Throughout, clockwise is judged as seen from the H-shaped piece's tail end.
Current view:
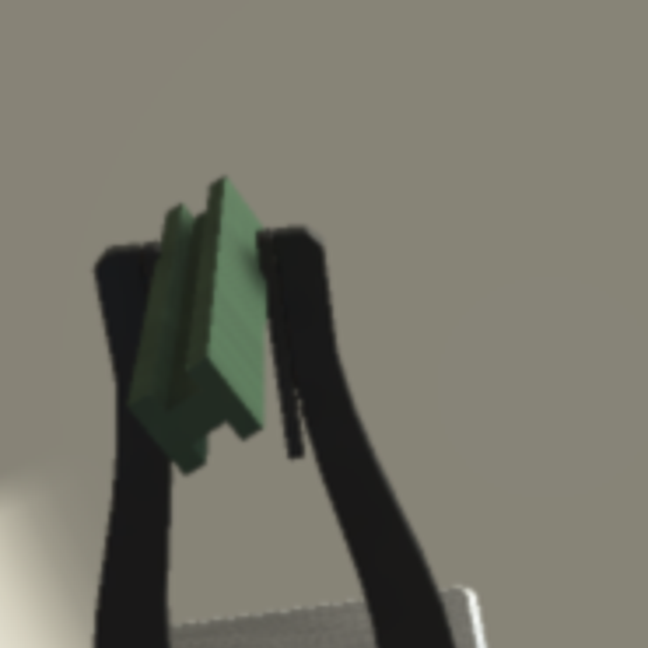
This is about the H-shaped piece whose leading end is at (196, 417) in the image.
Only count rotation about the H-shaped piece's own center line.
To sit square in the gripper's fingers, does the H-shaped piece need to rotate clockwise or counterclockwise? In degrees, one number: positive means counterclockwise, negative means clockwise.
27
